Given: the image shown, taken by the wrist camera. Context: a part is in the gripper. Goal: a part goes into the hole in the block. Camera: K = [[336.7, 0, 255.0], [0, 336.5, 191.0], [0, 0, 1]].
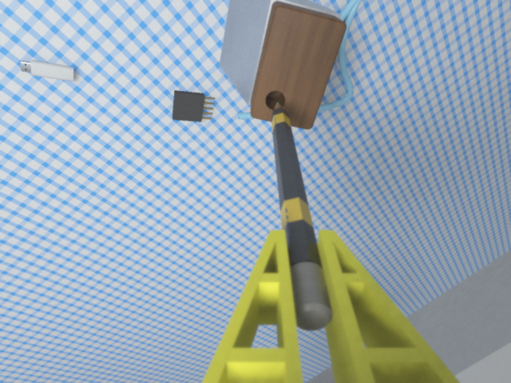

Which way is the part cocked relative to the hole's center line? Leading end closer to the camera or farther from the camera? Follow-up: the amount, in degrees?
0.0 deg
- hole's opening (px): x=275, y=100
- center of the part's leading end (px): x=277, y=103
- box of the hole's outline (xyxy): [265, 90, 285, 110]
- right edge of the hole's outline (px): x=285, y=98
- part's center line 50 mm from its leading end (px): x=283, y=139
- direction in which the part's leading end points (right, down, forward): [0.00, -0.56, 0.83]
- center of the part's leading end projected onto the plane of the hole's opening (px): x=276, y=99
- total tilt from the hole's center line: 0.0 deg
